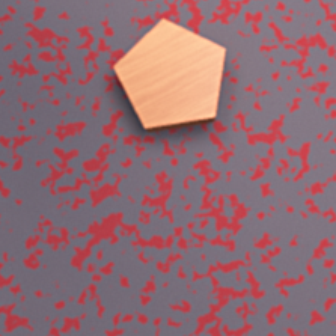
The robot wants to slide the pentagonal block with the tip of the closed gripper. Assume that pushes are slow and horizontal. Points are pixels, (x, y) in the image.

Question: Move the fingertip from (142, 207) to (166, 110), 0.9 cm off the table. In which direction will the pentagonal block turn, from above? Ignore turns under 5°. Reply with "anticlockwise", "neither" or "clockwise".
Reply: neither
